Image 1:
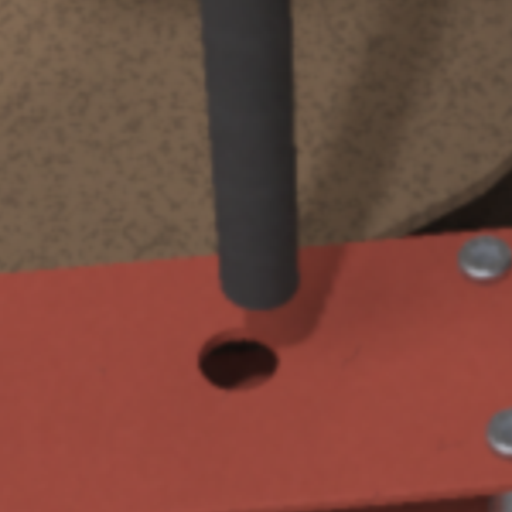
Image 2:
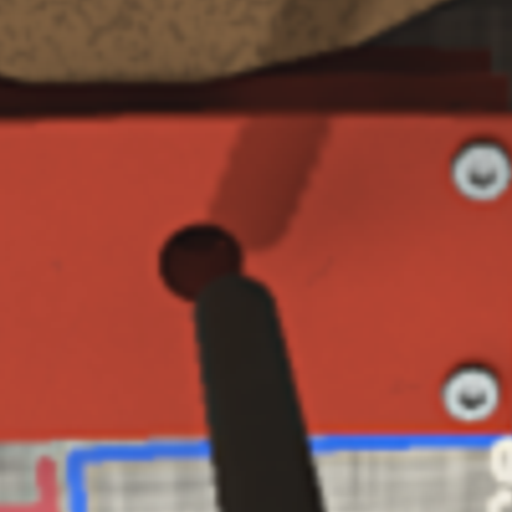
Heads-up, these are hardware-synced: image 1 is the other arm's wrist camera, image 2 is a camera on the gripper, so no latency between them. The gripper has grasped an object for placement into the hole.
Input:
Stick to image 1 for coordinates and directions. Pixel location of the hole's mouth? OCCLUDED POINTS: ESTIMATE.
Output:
[238, 359]
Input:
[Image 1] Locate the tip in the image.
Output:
[259, 280]
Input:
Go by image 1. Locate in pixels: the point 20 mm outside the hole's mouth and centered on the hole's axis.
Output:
[221, 226]
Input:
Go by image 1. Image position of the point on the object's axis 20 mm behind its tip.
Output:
[252, 133]
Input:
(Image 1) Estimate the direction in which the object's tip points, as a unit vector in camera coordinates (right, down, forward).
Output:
[-0.04, 0.49, 0.87]
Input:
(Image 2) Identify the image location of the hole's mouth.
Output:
[201, 263]
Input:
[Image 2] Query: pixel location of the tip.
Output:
[235, 313]
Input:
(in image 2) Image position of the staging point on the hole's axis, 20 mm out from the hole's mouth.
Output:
[202, 334]
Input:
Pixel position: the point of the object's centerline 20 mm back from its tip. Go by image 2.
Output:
[250, 394]
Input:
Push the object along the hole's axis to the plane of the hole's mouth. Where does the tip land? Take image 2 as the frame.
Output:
[232, 270]
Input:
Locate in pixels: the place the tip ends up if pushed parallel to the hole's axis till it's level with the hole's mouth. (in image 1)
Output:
[268, 362]
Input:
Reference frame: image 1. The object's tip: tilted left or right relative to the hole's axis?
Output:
left
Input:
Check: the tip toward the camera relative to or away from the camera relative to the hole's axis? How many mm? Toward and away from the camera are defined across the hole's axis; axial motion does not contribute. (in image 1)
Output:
0.9 mm toward
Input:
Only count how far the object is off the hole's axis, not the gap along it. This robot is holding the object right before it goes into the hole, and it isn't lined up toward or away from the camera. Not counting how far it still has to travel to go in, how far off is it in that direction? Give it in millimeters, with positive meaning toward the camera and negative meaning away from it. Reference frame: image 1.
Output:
+0.9 mm
